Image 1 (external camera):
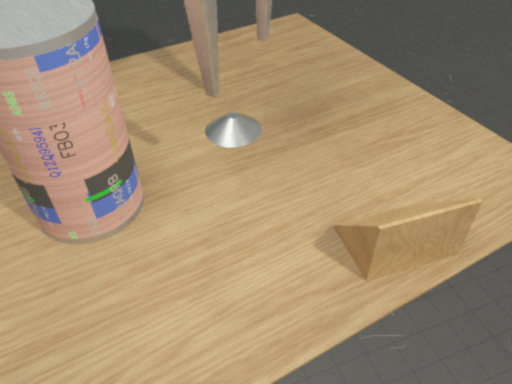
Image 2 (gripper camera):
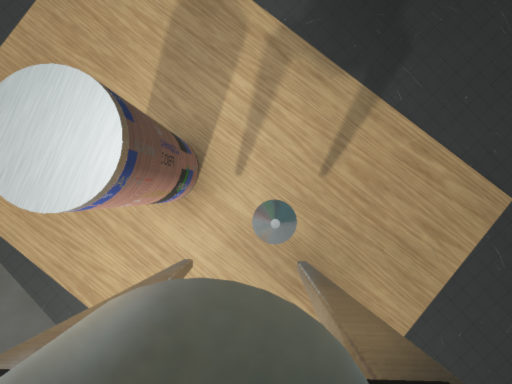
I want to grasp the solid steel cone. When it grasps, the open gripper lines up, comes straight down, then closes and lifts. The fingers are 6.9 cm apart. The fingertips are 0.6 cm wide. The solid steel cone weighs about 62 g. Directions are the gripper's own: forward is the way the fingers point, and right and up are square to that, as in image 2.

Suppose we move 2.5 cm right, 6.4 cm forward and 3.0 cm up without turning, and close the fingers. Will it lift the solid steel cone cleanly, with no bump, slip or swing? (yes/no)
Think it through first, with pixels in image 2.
Open fingertips: (240, 211) and (312, 211)
Their height above the table: 0.6 cm
Way in: clear.
The fingers overlap it by 0.5 cm from their tips.
They meet a corner or a slope.
That's too steep for friction to hold.
Answer: no

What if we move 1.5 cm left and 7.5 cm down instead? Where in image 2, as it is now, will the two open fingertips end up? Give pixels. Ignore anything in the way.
(168, 375) and (272, 378)

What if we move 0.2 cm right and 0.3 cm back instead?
(195, 264) and (300, 266)

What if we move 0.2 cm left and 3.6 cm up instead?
(191, 208) and (294, 210)

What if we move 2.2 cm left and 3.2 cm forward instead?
(178, 250) and (263, 251)

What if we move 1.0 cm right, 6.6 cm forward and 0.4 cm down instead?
(223, 246) and (295, 247)

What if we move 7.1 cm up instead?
(194, 157) and (297, 158)

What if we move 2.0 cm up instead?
(193, 233) and (297, 235)

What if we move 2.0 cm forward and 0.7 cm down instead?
(200, 264) and (292, 266)
